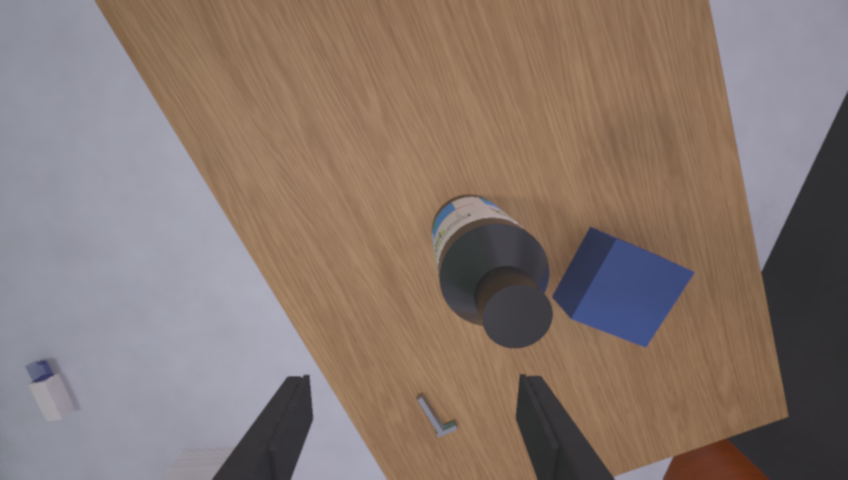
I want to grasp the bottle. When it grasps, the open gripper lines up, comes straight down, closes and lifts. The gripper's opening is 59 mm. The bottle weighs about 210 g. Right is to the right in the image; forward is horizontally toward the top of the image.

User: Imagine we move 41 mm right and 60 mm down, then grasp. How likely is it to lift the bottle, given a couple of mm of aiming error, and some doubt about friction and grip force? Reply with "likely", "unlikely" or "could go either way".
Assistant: likely
